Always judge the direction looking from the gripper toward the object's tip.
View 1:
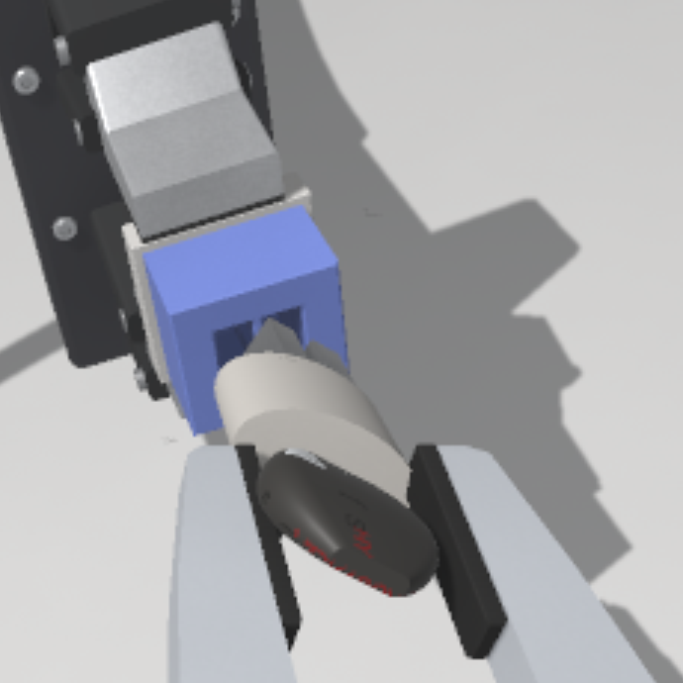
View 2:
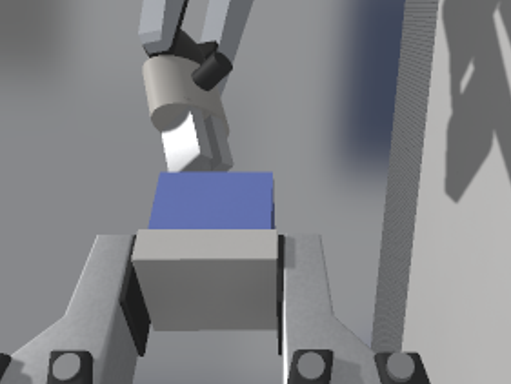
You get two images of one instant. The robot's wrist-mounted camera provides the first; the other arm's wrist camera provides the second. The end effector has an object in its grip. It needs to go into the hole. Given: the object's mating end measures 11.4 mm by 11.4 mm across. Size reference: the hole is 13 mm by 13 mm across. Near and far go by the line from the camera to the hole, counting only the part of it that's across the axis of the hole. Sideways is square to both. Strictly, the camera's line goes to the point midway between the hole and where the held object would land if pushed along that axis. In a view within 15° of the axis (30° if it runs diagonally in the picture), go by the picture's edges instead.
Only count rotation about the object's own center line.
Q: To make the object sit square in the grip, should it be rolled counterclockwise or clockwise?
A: counterclockwise
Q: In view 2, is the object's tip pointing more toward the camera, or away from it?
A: toward
